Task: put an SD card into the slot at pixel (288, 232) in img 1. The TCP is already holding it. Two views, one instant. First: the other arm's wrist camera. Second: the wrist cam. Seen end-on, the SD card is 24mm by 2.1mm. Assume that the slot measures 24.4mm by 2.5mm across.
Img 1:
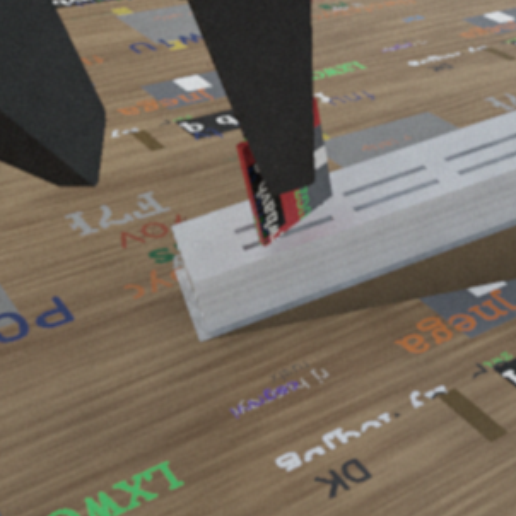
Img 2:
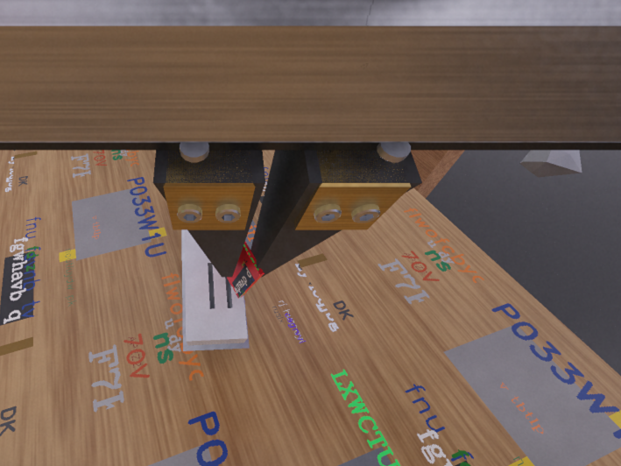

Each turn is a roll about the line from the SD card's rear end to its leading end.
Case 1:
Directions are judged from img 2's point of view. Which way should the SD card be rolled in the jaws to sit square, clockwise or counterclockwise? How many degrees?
clockwise, 27.0°
